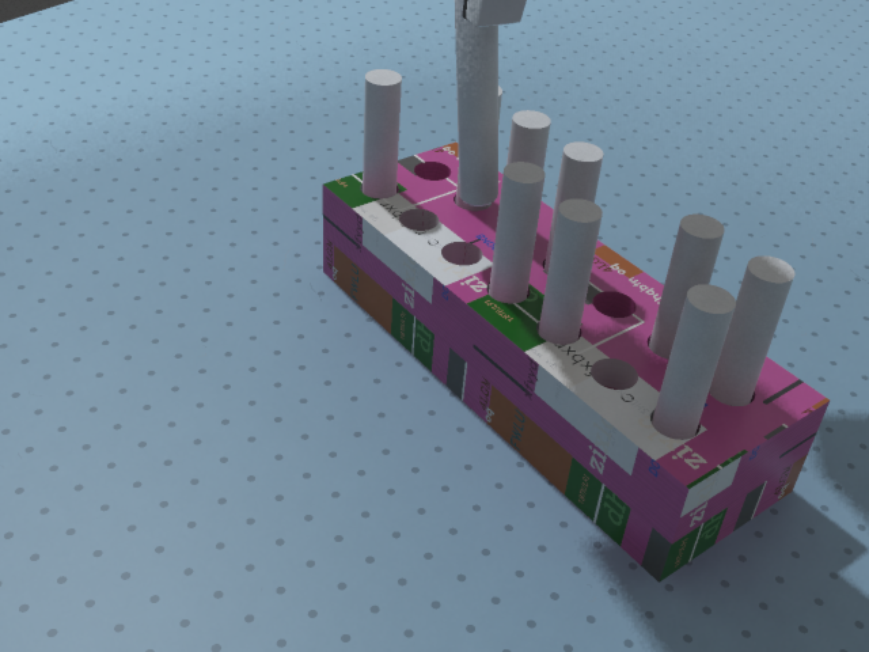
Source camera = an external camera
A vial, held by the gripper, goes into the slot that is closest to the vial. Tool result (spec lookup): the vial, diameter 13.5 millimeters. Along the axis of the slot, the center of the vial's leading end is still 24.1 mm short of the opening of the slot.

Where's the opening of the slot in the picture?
(461, 253)
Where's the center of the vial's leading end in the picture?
(478, 197)
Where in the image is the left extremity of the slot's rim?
(441, 251)
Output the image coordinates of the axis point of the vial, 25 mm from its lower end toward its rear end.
(478, 133)
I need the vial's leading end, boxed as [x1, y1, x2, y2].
[461, 188, 496, 206]
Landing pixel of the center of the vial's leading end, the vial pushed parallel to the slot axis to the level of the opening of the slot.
(472, 253)
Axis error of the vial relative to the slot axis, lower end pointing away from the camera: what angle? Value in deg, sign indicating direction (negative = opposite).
1
